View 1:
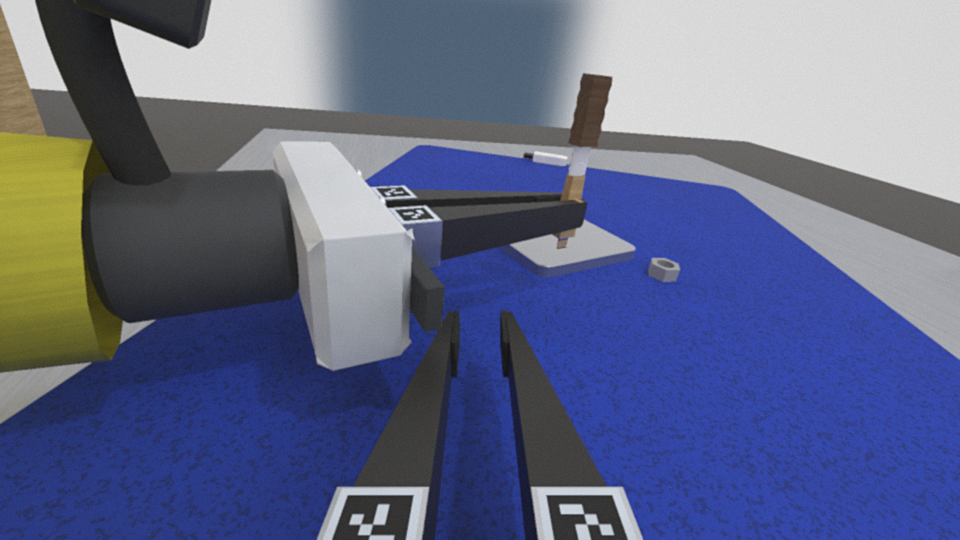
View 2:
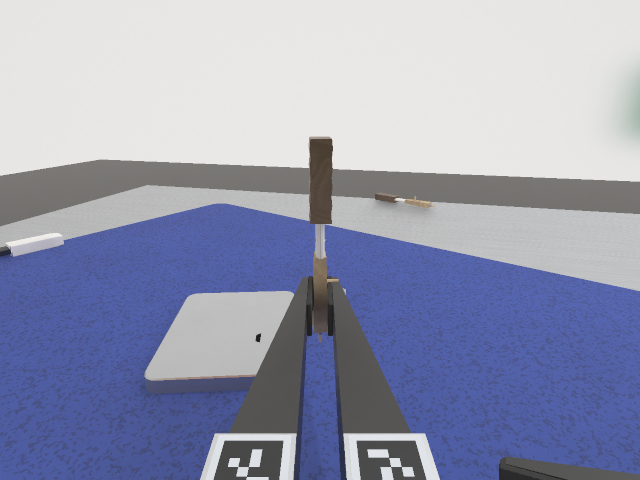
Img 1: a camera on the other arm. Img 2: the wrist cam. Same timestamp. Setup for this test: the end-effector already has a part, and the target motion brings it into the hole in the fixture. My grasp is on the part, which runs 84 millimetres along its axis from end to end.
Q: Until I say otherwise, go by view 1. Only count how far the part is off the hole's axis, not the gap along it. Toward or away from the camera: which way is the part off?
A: Toward the camera
